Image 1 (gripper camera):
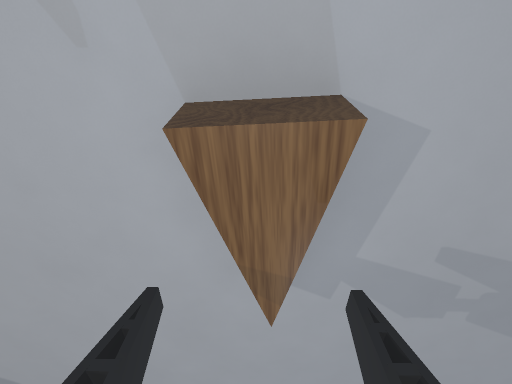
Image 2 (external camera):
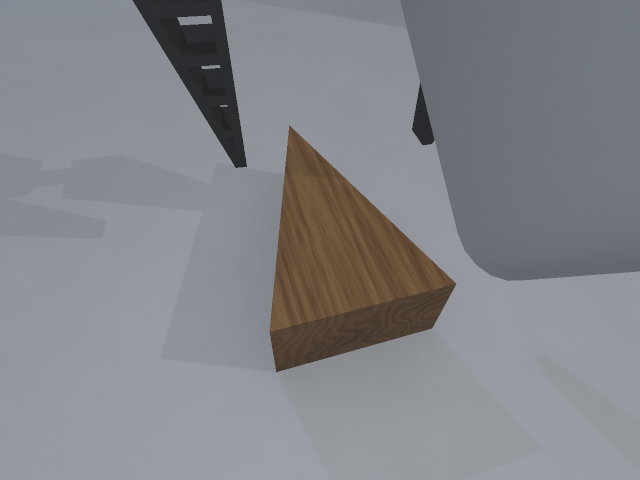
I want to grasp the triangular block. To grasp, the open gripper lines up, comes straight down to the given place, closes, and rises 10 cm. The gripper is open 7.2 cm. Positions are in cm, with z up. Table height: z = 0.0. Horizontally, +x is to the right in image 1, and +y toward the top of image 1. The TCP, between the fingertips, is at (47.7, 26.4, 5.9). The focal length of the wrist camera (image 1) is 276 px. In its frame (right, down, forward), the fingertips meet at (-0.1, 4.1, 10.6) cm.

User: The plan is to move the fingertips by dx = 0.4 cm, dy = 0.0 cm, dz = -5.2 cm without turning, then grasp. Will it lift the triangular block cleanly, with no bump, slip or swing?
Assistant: Yes.

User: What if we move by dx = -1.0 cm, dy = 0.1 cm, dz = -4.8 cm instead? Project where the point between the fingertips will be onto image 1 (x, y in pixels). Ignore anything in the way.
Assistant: (237, 220)

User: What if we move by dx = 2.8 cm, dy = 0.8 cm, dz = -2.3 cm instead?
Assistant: (317, 241)

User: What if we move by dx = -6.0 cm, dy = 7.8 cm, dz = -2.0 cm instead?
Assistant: (51, 70)
